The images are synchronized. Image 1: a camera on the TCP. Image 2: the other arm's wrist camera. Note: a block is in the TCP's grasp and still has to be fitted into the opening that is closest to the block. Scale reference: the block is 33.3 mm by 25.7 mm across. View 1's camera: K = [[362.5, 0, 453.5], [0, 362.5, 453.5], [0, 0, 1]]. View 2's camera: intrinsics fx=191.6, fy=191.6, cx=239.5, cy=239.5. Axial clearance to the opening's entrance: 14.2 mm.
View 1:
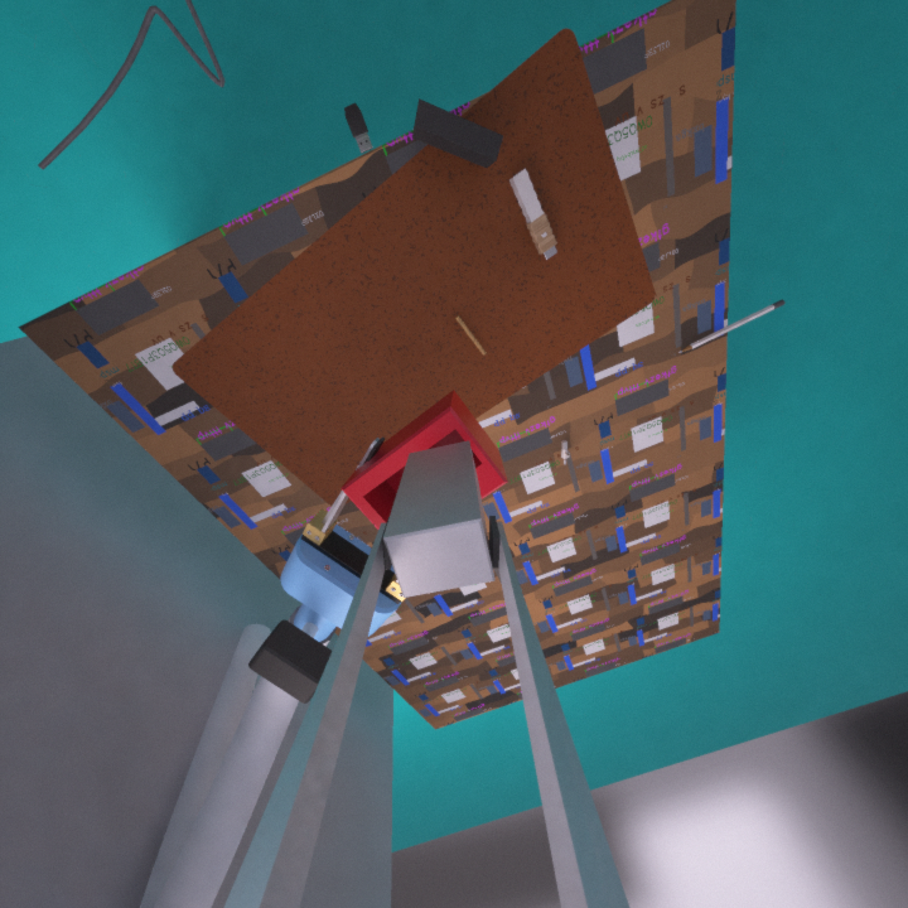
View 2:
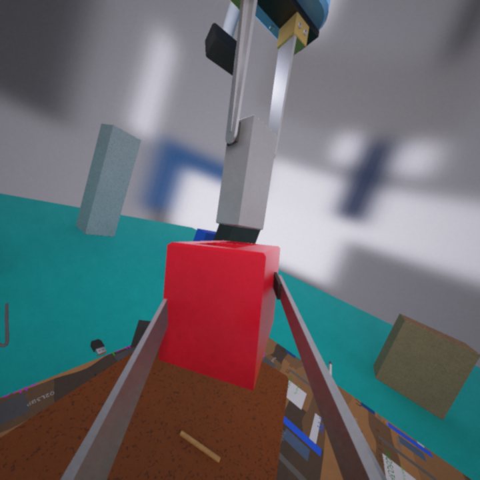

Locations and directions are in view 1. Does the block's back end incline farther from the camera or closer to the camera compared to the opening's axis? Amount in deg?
farther, 2°
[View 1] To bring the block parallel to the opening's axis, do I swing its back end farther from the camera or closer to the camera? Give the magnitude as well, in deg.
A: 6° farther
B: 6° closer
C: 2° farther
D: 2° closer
D
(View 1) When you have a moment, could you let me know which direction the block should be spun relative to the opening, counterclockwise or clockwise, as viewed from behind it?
Counterclockwise
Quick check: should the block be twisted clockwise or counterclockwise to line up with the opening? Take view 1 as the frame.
counterclockwise
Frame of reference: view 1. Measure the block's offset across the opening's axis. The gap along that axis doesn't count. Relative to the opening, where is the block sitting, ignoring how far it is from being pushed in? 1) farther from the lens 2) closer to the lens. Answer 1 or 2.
2
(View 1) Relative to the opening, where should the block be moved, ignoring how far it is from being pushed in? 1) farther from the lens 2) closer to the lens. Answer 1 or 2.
1
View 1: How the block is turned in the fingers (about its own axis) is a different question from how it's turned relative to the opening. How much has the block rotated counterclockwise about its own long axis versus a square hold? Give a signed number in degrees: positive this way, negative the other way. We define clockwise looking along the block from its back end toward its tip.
12
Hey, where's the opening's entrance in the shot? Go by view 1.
[446, 462]
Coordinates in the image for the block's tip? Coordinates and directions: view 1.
[444, 467]
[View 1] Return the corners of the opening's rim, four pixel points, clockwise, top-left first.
[409, 462], [455, 428], [482, 463], [437, 495]
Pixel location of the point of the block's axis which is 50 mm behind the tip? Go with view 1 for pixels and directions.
[442, 513]
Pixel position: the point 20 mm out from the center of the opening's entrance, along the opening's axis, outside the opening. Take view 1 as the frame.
[444, 475]
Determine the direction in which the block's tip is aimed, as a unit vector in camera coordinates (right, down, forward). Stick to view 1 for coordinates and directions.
[-0.01, -0.35, 0.94]
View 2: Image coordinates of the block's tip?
[239, 226]
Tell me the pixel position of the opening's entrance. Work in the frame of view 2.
[240, 243]
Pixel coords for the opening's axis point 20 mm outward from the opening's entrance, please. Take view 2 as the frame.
[242, 220]
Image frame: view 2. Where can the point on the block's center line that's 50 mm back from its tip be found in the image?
[248, 168]
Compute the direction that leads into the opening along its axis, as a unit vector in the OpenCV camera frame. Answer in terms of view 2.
[-0.09, 1.00, 0.04]
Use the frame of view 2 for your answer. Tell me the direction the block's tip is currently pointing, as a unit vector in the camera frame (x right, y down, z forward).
[-0.14, 0.99, 0.05]
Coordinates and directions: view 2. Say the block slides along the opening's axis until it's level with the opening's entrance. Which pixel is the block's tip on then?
[238, 243]
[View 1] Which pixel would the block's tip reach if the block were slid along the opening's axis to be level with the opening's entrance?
[445, 459]
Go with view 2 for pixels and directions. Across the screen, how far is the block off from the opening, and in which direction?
1.3 mm to the left
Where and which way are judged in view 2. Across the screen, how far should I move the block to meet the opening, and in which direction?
1.3 mm to the right
